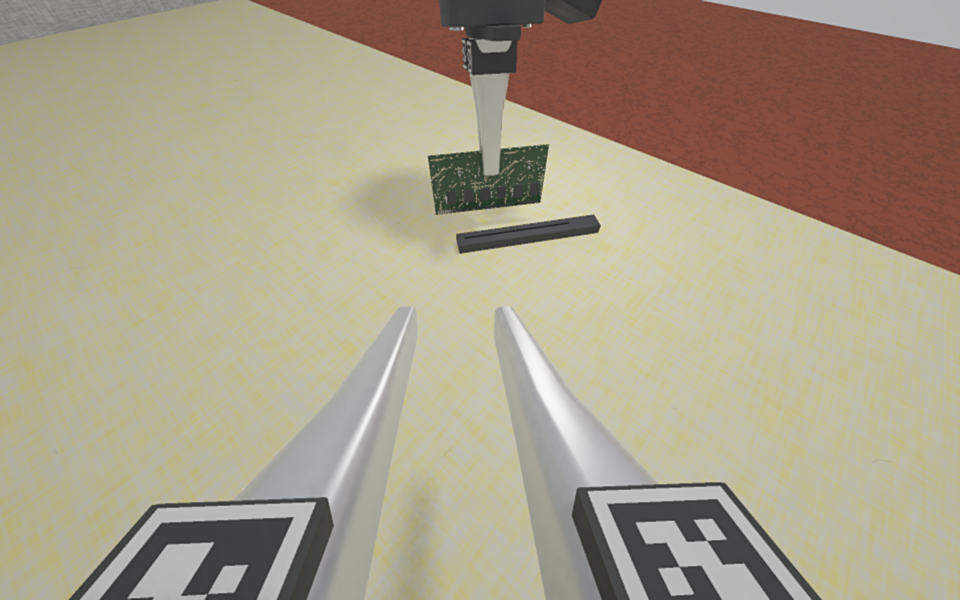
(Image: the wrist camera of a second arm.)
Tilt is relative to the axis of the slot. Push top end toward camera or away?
toward
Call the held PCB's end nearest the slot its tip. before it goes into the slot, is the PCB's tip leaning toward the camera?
yes
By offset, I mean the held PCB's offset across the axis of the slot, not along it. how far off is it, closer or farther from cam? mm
farther, 15.0 mm
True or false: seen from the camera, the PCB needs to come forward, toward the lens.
True
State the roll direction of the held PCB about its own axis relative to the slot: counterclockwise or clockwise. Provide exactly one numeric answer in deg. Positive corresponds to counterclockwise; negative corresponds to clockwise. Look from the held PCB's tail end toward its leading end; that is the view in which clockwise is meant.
-3
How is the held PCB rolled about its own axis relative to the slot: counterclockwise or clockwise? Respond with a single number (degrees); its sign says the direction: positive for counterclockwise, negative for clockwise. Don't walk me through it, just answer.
-3
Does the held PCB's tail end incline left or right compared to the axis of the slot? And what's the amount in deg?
Left, 1°
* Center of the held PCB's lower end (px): (488, 208)
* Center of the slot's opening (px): (518, 230)
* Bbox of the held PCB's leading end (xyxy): [438, 202, 538, 214]
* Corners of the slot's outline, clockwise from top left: (466, 236), (566, 222), (567, 223), (467, 238)
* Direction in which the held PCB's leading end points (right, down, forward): [0.01, 0.62, 0.78]
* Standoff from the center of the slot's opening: 8.8 mm
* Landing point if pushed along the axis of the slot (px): (488, 216)
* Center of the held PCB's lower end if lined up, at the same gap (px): (519, 222)
